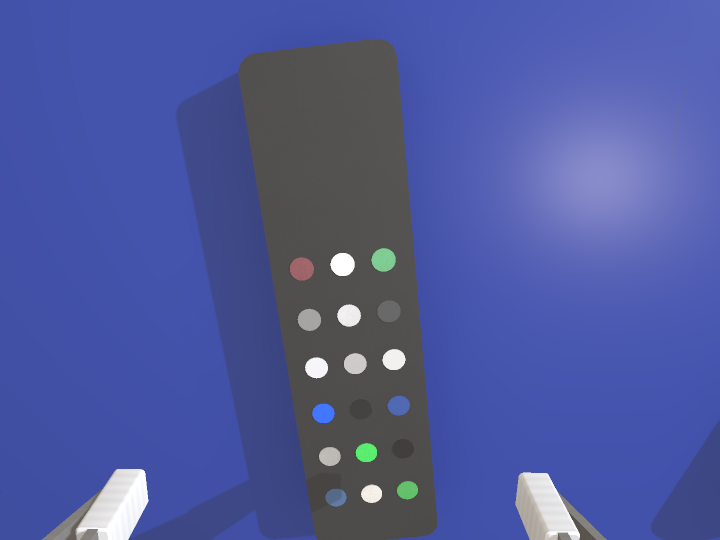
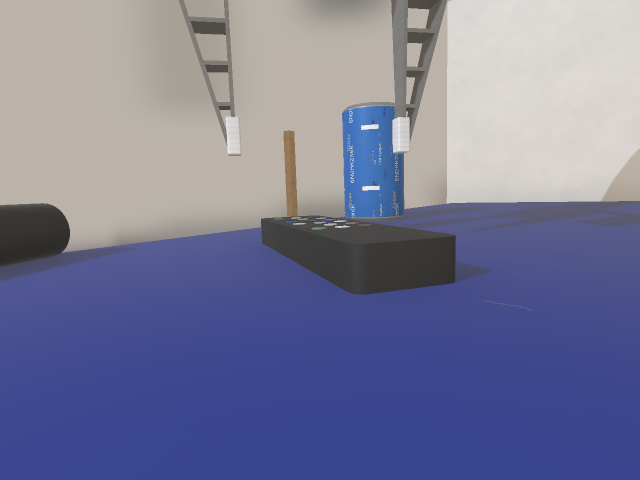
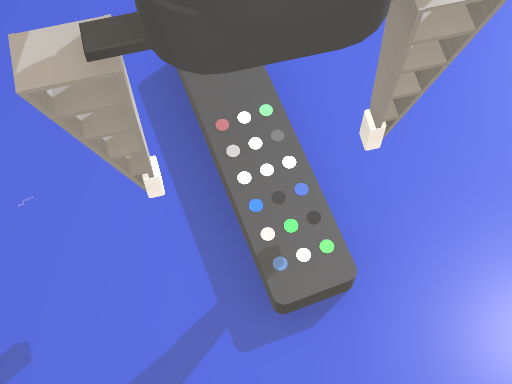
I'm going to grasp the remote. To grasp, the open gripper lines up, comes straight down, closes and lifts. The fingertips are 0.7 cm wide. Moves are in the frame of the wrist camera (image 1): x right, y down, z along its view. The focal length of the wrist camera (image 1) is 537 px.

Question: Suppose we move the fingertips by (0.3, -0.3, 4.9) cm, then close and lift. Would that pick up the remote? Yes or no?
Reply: Yes
